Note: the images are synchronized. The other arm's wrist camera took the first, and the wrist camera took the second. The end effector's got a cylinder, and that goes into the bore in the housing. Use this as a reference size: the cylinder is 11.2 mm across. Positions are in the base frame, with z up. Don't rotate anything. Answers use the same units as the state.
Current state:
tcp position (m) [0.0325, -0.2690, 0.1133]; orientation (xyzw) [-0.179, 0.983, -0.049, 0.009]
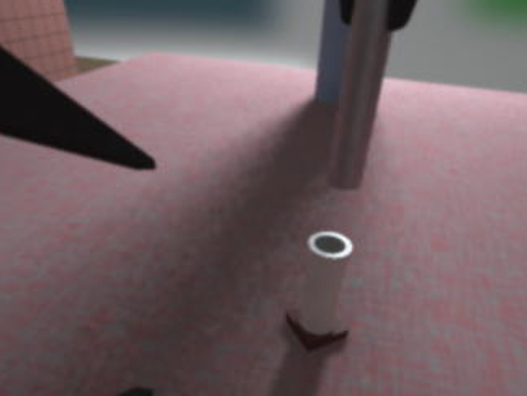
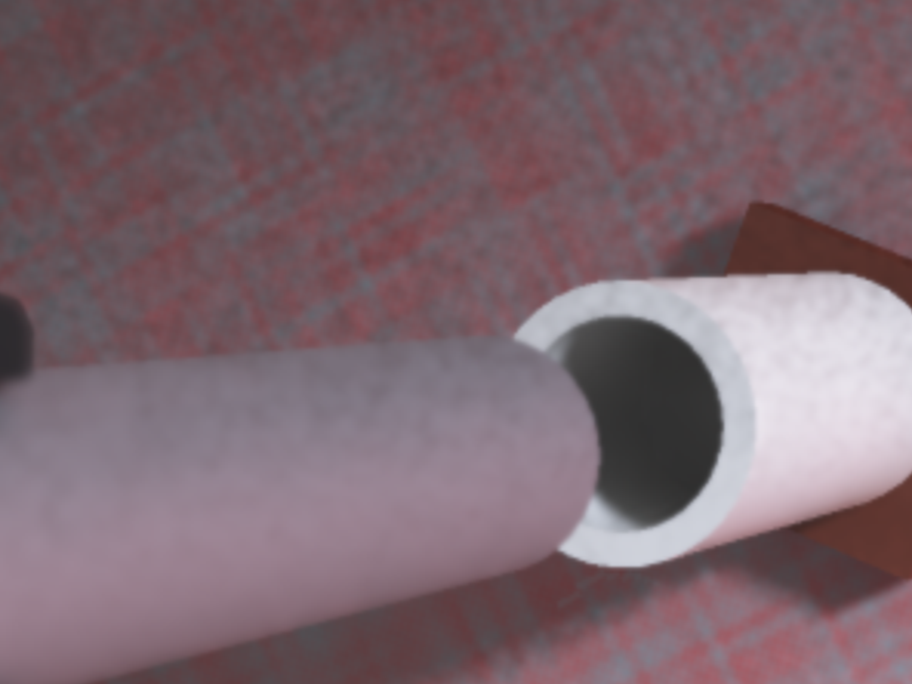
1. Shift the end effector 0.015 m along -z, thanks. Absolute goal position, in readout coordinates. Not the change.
[0.0325, -0.2690, 0.0983]
